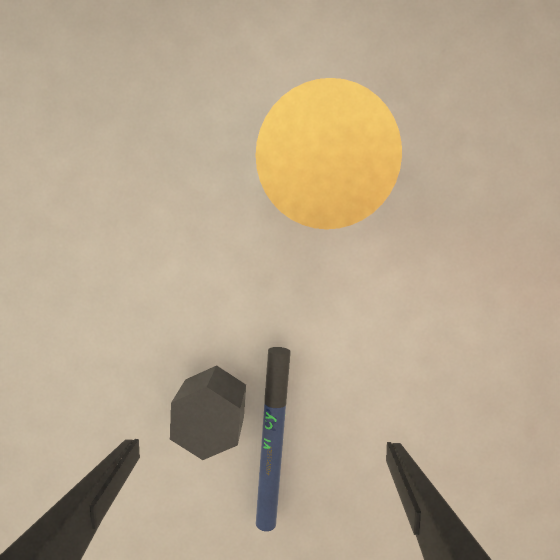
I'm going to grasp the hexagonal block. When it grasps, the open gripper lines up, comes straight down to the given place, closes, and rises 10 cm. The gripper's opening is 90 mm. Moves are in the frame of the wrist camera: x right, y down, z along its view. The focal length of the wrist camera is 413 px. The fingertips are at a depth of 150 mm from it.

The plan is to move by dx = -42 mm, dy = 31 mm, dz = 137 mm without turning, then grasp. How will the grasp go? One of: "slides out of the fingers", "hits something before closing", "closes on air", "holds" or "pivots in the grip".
holds

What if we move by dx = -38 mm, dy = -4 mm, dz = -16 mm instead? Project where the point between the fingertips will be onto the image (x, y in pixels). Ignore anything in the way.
(142, 456)
